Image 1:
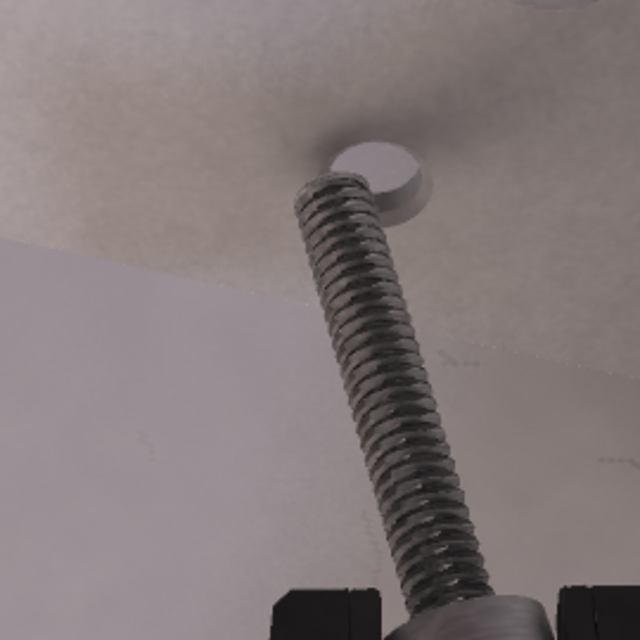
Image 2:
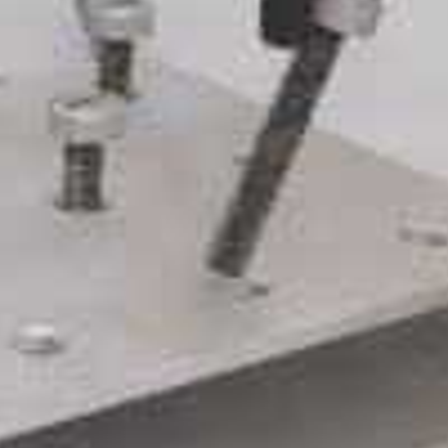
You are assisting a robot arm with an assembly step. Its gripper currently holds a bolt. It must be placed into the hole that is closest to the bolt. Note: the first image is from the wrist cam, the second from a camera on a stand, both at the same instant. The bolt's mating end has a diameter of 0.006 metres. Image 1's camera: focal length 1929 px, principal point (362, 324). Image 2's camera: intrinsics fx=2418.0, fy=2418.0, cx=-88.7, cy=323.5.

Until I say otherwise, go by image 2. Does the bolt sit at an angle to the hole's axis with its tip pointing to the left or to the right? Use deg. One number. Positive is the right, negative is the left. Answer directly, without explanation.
-17

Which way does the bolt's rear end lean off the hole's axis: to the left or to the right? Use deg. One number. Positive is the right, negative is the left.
+17

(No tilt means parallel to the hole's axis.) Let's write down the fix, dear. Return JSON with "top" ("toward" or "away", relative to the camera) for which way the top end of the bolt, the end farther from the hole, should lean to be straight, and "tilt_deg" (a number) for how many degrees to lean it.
{"top": "toward", "tilt_deg": 6}

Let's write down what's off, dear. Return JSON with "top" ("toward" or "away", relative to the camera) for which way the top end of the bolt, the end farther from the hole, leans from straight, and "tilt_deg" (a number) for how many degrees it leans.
{"top": "away", "tilt_deg": 6}

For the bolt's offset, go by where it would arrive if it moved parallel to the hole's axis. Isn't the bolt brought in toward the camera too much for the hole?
Yes

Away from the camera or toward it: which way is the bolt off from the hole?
toward

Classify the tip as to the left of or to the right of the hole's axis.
Left

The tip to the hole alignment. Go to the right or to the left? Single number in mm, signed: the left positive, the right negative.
-2.8
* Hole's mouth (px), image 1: (375, 185)
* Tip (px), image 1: (331, 194)
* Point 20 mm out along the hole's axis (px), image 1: (379, 381)
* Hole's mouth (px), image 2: (242, 284)
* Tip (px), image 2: (221, 271)
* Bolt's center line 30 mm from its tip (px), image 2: (311, 62)
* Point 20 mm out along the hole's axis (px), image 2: (255, 142)
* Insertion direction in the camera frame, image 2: [-0.03, 0.91, 0.42]
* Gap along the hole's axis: 2.5 mm
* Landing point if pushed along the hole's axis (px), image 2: (219, 288)
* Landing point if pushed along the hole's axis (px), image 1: (331, 171)

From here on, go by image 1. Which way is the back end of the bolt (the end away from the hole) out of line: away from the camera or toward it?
Away from the camera

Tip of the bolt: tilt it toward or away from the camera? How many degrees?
Away, 13°

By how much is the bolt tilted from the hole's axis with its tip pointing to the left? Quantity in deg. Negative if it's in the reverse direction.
+13

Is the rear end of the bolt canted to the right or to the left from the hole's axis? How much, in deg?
Right, 13°
